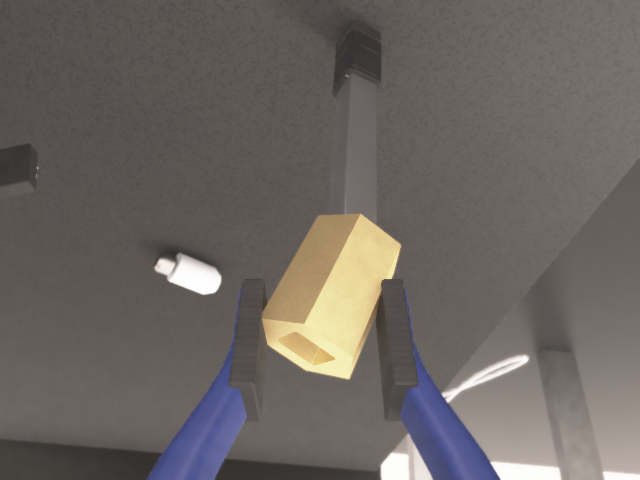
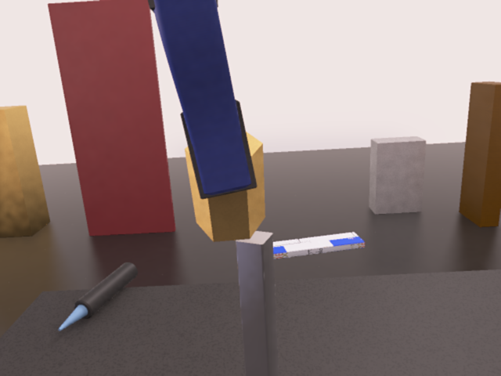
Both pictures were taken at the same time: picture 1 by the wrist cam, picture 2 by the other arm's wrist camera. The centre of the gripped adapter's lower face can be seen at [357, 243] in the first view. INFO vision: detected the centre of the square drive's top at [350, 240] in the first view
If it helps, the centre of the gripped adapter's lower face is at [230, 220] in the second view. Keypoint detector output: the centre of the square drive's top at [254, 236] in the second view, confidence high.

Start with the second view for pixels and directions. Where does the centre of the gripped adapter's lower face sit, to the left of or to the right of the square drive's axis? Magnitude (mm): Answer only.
Left, 9.7 mm
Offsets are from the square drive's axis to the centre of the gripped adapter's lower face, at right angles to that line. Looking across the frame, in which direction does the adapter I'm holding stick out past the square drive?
To the left.
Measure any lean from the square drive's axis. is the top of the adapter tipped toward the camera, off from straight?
yes
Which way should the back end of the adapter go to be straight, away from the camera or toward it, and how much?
Away from the camera, 20 degrees.
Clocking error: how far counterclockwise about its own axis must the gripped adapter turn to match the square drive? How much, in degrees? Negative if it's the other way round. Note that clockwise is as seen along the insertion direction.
4
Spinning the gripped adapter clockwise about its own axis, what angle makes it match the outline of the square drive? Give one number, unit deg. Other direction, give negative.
-4
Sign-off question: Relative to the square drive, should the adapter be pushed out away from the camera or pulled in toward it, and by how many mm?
In toward the camera, 1.5 mm
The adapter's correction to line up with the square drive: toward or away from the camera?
Toward
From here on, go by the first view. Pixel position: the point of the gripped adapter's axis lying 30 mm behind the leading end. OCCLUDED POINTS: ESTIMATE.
[316, 326]
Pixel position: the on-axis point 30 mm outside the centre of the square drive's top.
[347, 324]
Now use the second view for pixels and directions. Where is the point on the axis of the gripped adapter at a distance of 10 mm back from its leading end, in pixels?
[229, 202]
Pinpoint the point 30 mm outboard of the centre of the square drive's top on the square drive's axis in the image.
[250, 169]
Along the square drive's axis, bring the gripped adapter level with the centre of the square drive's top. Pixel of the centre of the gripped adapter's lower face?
[232, 237]
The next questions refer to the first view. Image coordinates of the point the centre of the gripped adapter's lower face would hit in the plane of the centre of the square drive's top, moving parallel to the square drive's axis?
[357, 223]
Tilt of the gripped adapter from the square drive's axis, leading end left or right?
Right
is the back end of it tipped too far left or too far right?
left
